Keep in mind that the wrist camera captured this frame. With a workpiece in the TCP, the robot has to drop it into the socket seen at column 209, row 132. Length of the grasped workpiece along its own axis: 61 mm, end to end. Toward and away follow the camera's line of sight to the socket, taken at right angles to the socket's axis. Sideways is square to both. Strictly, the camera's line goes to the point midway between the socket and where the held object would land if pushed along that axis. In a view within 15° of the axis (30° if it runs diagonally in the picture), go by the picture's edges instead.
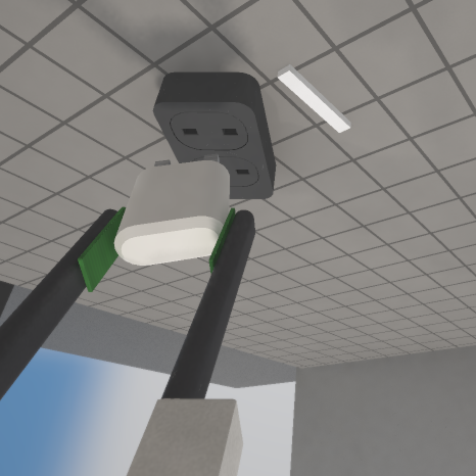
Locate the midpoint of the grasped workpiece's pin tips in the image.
(188, 160)
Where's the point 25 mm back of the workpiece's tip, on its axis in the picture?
(182, 190)
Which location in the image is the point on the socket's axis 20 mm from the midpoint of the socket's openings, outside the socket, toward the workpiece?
(203, 161)
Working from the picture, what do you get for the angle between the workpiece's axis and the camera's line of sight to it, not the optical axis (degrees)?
31°
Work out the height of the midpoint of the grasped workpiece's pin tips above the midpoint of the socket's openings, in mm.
35.2 mm
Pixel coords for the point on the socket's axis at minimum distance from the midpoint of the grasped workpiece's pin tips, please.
(197, 185)
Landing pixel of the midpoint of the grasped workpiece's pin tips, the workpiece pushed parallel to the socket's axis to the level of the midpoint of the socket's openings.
(202, 105)
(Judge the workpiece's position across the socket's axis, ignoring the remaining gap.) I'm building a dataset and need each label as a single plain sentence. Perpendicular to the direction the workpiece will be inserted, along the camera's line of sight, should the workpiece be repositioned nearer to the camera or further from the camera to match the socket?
It should be repositioned further from the camera.
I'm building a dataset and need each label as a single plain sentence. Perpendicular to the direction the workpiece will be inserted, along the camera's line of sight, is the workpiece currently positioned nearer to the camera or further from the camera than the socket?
It is positioned nearer to the camera.
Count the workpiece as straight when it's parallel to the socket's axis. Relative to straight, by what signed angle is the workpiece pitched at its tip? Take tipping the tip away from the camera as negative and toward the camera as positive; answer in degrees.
-26°
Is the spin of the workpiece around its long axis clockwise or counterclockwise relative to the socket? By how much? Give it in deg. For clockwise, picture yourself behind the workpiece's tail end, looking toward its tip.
0°
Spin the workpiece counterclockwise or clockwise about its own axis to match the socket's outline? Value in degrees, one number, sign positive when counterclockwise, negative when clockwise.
0
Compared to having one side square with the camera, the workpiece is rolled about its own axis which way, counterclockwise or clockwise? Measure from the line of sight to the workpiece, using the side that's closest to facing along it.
counterclockwise
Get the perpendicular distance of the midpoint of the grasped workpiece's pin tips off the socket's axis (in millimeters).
21.4 mm
